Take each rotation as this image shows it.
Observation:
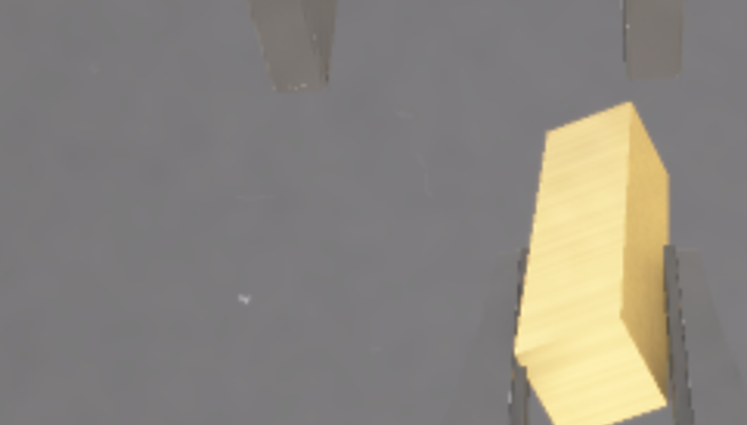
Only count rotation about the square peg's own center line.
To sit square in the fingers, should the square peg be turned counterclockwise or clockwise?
clockwise
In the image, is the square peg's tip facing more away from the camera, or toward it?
away
